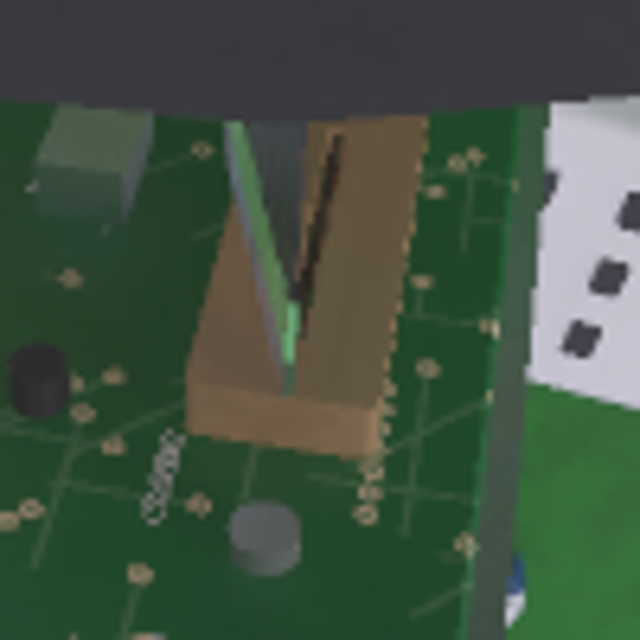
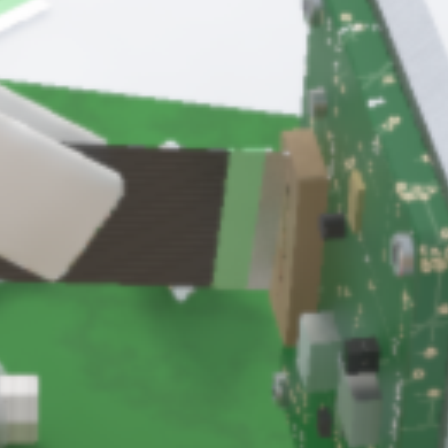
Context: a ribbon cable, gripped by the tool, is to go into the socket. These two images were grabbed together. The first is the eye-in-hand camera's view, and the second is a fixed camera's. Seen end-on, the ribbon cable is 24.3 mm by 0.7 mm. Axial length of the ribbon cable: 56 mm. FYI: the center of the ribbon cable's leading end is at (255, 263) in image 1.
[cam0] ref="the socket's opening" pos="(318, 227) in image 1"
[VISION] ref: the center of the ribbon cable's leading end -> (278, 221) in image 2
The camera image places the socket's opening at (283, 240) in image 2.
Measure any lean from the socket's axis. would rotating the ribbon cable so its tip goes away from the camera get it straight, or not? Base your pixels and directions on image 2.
no

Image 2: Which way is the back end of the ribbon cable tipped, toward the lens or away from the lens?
Toward the lens

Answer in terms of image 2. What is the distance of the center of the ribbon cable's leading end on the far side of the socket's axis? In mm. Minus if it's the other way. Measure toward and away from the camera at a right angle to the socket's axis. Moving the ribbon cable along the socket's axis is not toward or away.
-7.7

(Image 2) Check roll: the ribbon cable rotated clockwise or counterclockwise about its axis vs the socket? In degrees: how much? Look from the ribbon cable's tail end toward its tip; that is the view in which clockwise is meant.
counterclockwise, 20 degrees

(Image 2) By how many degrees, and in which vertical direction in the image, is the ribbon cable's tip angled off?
7° down

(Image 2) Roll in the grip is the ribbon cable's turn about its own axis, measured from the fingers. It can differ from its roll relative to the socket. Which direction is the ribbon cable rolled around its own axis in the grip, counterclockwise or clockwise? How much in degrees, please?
counterclockwise, 11 degrees

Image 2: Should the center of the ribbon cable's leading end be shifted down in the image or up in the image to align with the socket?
down

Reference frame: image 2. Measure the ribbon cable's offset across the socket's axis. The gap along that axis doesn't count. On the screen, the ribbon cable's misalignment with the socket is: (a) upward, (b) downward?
(a) upward
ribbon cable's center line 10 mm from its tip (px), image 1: (259, 170)
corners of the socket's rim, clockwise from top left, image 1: (332, 130), (345, 132), (302, 336), (287, 334)
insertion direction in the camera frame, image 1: [-0.05, 0.82, 0.57]
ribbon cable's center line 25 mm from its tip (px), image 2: (132, 215)
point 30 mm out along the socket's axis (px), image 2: (108, 256)
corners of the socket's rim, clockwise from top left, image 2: (287, 181), (288, 186), (279, 297), (278, 293)
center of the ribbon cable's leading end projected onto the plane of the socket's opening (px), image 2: (290, 220)
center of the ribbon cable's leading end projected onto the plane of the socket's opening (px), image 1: (254, 284)

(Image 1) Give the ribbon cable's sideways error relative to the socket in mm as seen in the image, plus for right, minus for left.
-4.4 mm

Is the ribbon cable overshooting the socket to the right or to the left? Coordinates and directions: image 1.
left
